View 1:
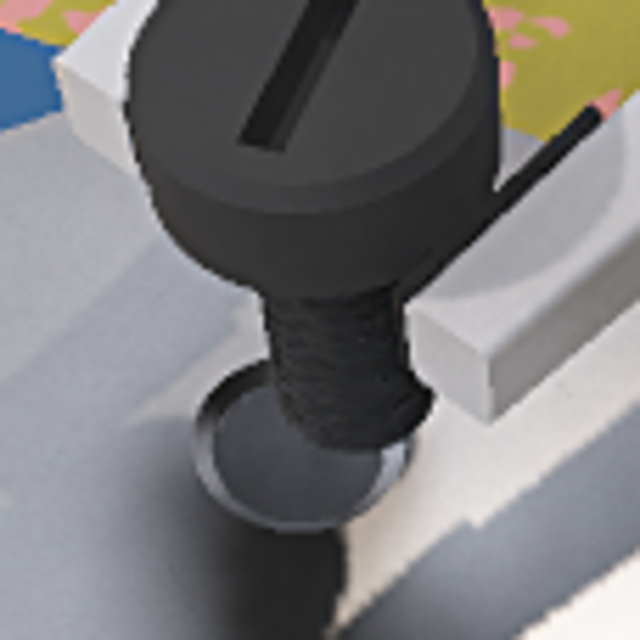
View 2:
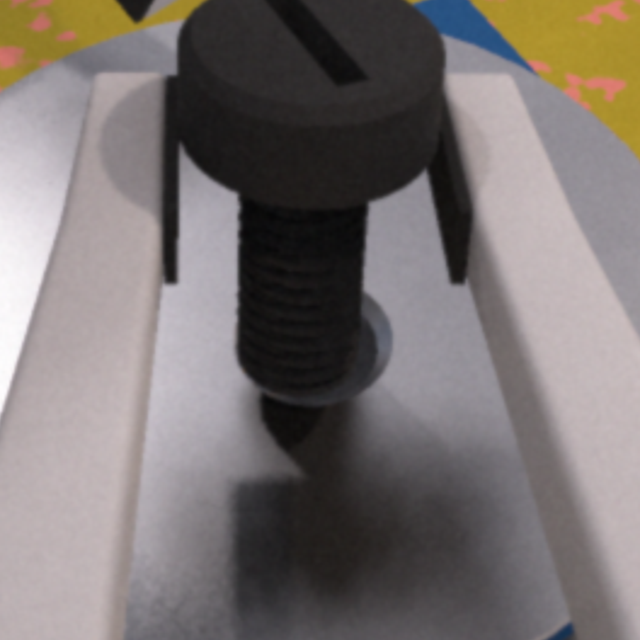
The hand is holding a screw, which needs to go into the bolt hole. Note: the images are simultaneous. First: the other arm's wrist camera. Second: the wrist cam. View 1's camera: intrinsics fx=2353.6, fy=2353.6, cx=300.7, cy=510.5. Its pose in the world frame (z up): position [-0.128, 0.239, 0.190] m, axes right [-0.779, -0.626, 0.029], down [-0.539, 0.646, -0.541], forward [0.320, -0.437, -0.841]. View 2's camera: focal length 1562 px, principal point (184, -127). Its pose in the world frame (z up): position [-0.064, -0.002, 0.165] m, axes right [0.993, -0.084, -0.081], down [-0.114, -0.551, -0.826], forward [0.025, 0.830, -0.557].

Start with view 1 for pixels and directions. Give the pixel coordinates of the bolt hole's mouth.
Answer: (298, 440)

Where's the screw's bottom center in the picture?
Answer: (359, 390)

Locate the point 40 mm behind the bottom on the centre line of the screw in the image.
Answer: (318, 122)

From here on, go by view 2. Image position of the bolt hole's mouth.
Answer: (312, 338)

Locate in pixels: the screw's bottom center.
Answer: (296, 353)

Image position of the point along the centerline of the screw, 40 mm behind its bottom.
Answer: (308, 95)

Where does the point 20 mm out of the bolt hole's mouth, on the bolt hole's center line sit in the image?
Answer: (306, 232)

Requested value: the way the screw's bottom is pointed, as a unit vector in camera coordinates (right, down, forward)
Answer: [0.00, 0.89, 0.46]

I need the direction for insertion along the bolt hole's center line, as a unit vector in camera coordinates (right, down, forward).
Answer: [0.08, 0.83, 0.56]

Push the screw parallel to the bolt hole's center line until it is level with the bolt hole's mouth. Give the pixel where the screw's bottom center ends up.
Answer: (298, 377)

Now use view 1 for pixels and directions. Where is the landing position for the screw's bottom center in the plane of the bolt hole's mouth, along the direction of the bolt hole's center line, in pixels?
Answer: (357, 417)

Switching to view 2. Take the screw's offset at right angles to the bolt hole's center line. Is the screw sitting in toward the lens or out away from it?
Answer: in

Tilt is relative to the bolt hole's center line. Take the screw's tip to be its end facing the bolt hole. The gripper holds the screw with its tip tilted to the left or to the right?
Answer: The tip is tilted to the left.

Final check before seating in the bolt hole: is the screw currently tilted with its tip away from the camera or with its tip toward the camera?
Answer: It is tilted with its tip 6° toward the camera.

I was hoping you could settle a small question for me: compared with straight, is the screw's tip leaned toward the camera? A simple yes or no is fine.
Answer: Yes
